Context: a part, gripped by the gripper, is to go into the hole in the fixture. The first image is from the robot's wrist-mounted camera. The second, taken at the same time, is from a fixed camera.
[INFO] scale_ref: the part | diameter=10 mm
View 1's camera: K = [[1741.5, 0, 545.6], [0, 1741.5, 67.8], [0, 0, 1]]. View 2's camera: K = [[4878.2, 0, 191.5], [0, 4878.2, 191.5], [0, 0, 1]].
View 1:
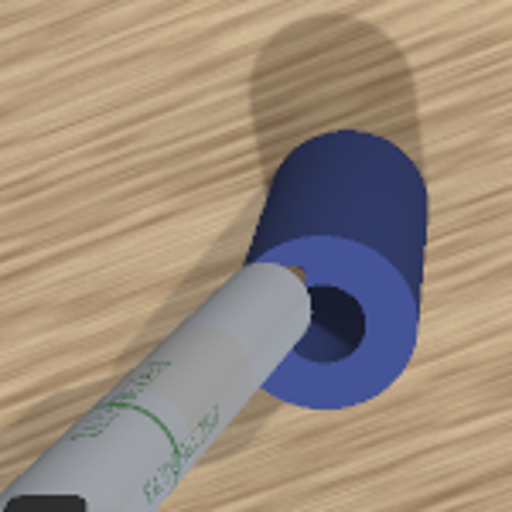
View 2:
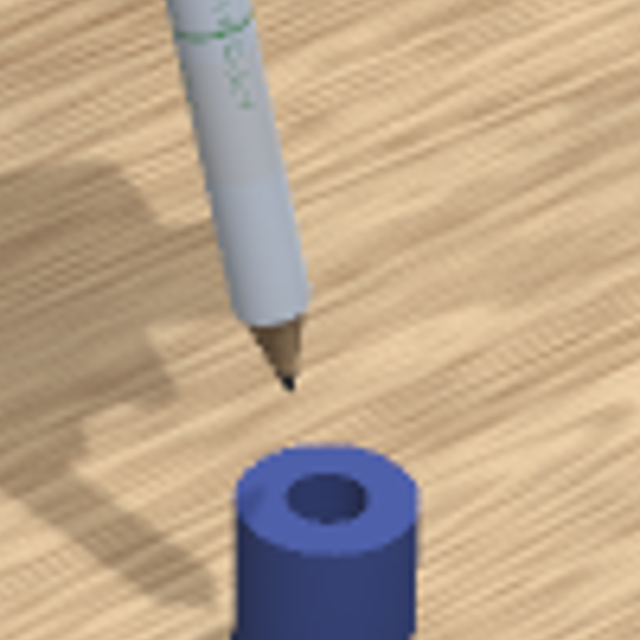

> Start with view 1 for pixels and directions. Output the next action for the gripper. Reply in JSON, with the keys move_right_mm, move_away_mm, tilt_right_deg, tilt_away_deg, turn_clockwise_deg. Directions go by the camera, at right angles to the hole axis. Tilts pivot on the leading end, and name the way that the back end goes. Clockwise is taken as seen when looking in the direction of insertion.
{"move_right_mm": 4.1, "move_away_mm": 10.3, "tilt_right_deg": 11, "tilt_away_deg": 3, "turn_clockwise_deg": 0}
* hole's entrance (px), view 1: (323, 324)
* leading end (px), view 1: (300, 270)
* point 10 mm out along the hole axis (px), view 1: (315, 360)
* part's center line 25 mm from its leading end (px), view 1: (232, 343)
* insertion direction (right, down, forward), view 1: [-0.03, -0.28, 0.96]
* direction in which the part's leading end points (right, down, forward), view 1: [0.14, -0.18, 0.97]
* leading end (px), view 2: (290, 390)
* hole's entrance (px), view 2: (327, 498)
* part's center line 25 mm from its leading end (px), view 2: (254, 223)
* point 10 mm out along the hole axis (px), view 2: (329, 433)
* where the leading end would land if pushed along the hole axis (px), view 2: (288, 450)
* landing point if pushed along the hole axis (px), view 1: (308, 240)
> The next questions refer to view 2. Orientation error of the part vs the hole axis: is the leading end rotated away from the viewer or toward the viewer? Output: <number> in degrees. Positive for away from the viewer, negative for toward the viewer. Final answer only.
-2
